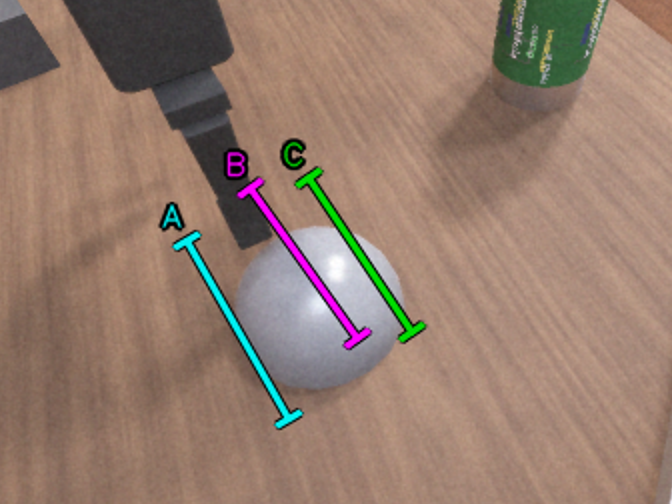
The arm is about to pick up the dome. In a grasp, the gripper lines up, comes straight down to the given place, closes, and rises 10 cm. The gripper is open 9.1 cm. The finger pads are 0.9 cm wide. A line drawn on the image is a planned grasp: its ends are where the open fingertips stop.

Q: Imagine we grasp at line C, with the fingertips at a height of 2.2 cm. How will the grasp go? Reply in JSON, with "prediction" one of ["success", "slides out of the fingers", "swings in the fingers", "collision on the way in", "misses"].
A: {"prediction": "slides out of the fingers"}
